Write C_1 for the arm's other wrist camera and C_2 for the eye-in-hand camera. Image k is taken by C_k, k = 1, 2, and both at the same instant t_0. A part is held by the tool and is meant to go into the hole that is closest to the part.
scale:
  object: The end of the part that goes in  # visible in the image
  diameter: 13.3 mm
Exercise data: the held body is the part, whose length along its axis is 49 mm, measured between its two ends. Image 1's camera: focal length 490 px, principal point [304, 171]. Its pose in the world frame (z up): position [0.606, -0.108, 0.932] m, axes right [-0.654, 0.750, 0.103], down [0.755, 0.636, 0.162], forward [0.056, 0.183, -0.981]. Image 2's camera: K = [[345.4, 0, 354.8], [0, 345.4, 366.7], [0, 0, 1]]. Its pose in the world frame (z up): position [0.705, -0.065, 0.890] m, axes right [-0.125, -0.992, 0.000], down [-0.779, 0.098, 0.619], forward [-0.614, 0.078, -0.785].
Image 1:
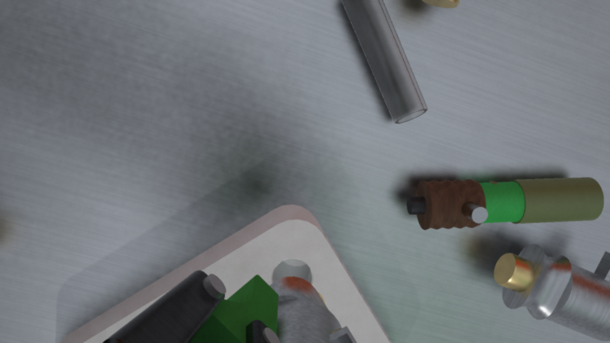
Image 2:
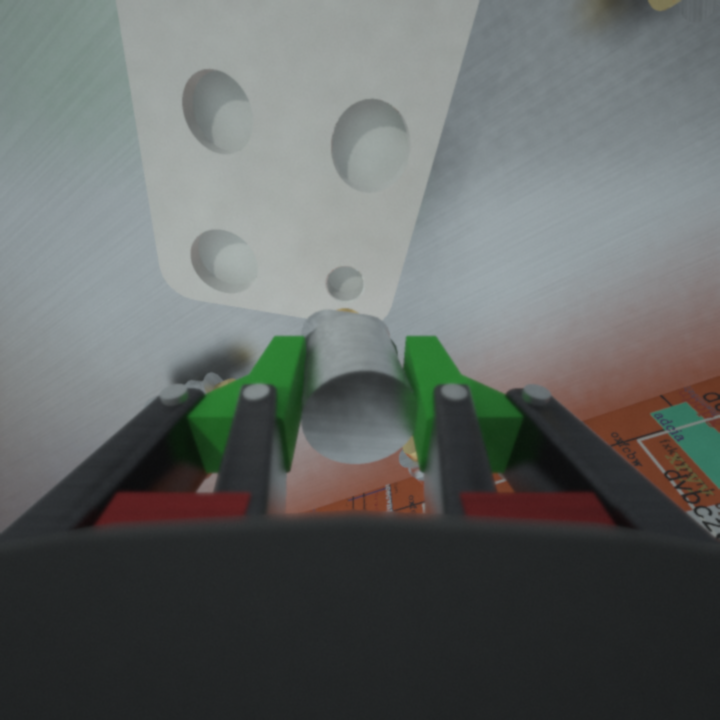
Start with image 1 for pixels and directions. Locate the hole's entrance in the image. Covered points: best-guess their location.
[292, 278]
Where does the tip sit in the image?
[303, 306]
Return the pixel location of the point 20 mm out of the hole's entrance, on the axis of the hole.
[297, 301]
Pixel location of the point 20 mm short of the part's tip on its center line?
[298, 340]
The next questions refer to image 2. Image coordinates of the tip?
[344, 326]
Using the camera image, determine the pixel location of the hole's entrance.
[345, 284]
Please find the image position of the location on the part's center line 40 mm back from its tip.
[356, 395]
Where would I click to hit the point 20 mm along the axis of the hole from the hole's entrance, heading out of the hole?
[343, 310]
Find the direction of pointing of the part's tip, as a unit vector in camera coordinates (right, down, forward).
[-0.10, -0.50, 0.86]
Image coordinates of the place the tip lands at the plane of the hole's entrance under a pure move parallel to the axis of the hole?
[346, 290]
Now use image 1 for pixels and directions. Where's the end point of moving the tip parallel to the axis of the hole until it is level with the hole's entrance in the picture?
[296, 273]
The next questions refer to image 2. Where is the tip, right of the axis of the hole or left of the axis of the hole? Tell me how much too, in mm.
Right, 0.5 mm
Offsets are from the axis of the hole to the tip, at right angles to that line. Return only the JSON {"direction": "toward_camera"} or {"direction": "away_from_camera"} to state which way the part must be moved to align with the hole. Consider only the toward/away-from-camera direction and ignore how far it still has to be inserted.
{"direction": "toward_camera"}
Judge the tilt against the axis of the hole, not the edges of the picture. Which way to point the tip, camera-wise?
Toward the camera.
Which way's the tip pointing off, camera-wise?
Away from the camera.
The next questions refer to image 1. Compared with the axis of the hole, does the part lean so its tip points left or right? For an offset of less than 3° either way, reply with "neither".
Right
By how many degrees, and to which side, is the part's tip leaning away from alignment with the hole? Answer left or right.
9.8 degrees, right
